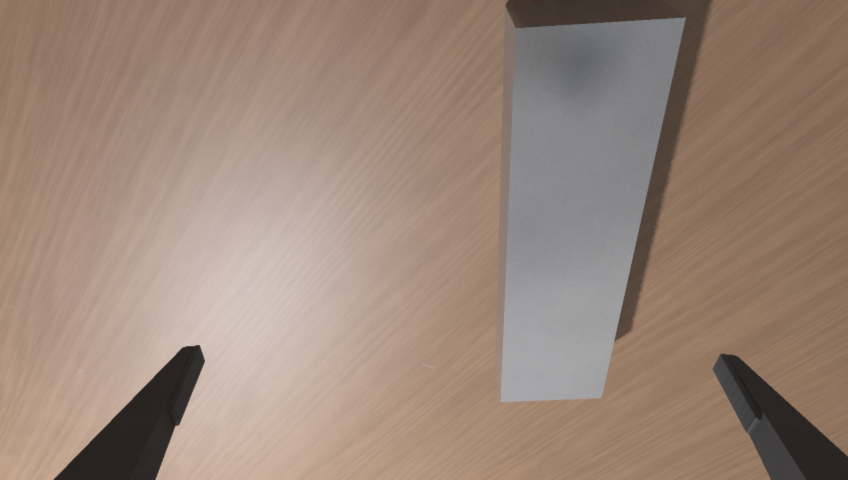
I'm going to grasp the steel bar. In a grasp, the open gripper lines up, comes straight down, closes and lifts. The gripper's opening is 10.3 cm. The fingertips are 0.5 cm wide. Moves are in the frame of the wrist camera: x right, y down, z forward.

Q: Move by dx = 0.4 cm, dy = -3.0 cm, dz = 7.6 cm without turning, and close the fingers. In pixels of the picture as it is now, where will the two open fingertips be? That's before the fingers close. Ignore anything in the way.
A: [306, 218] and [608, 224]

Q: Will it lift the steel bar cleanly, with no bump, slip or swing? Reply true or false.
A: false
